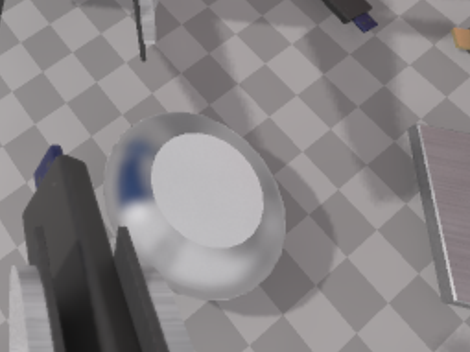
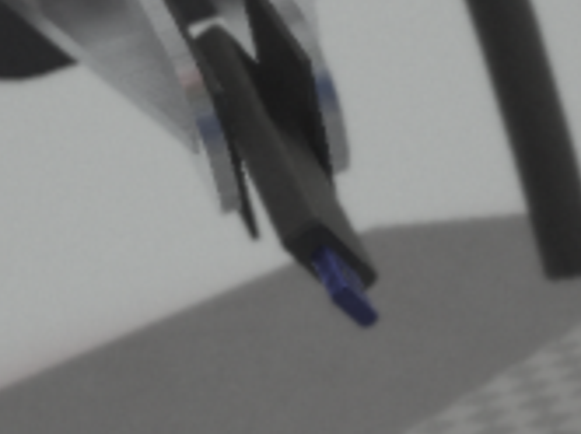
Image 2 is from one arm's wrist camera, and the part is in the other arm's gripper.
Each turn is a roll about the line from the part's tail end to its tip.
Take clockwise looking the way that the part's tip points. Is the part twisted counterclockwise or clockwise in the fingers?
clockwise
